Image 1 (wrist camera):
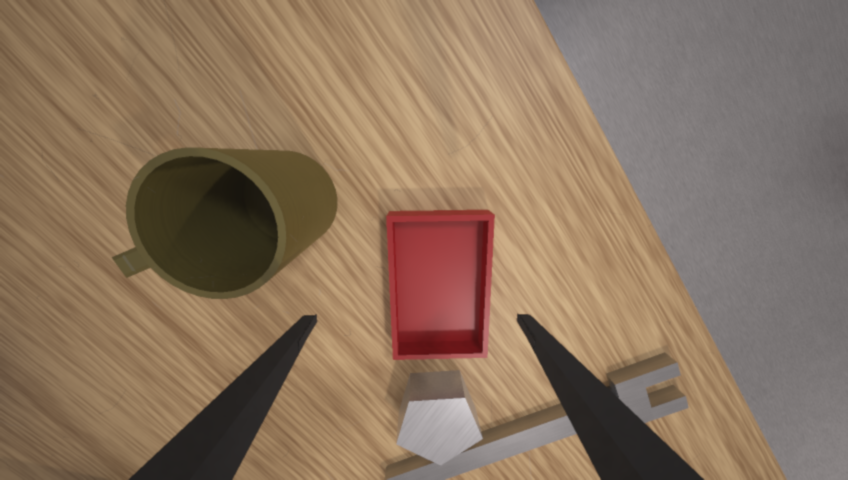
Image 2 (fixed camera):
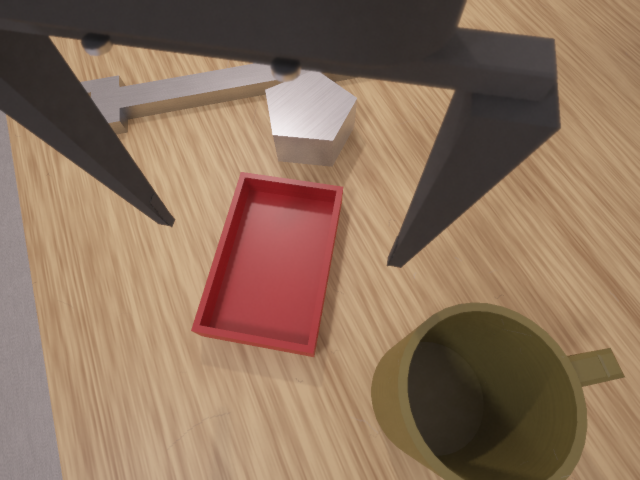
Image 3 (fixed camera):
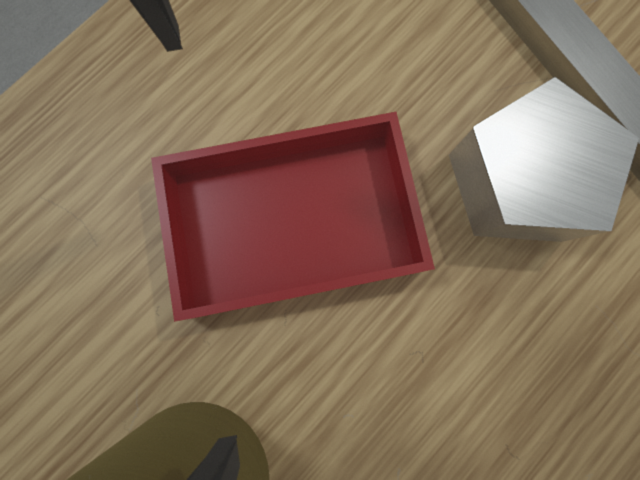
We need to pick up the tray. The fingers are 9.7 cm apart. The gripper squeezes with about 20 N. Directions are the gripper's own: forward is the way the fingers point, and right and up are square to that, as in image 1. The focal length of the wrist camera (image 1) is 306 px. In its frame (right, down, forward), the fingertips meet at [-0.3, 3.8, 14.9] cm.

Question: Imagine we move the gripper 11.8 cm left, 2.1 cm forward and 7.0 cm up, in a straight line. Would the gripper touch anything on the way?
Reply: Yes.
